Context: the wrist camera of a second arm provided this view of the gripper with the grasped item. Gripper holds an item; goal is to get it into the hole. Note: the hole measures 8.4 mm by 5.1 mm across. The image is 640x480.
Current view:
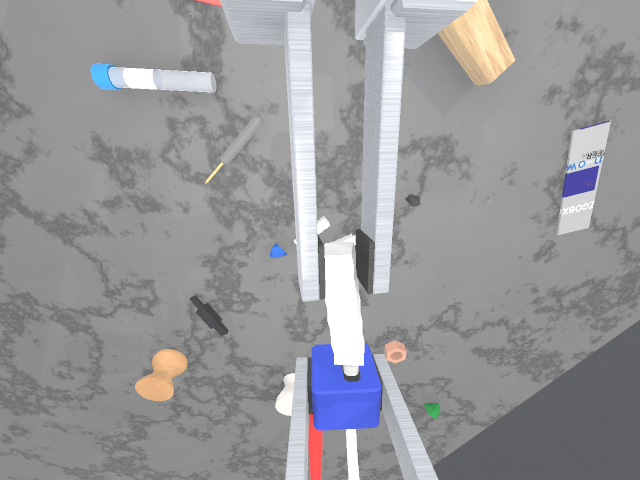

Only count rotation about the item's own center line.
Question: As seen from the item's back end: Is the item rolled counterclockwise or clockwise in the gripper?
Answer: Clockwise
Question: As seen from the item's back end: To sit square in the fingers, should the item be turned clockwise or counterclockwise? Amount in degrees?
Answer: Counterclockwise, 19°
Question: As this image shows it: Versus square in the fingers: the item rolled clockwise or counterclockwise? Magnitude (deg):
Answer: Clockwise, 19°
